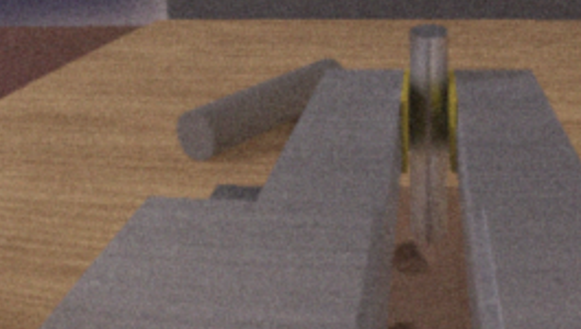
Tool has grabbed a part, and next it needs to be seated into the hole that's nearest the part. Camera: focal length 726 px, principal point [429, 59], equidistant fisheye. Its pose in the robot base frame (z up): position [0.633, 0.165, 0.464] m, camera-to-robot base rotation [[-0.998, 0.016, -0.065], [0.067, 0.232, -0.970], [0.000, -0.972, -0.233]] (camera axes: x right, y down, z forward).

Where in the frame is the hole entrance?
[412, 256]

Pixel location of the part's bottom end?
[429, 228]

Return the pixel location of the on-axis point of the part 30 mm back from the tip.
[429, 67]

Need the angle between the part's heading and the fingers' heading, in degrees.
90 degrees

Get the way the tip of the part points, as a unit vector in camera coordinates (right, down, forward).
[0.00, 0.97, 0.23]

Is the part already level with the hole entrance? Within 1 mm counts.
No

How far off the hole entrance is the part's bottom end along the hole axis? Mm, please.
7 mm

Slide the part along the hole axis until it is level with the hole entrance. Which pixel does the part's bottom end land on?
[429, 259]

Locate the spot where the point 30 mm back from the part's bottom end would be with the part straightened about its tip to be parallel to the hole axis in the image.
[429, 67]

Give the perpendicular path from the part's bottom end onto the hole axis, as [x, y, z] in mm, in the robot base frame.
[3.0, -1.3, 0.0]

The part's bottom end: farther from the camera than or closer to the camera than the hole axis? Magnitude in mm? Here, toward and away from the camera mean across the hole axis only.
Closer, 1 mm

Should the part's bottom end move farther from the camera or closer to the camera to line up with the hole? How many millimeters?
Farther, 1 mm

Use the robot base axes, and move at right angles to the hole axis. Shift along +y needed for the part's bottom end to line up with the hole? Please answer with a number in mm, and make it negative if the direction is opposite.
-1

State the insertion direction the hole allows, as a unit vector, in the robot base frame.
[0.00, 0.00, -1.00]

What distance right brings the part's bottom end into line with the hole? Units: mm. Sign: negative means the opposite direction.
-3

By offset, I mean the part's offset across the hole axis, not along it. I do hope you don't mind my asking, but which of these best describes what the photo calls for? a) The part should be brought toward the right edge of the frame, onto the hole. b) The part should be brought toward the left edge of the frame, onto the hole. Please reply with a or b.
b
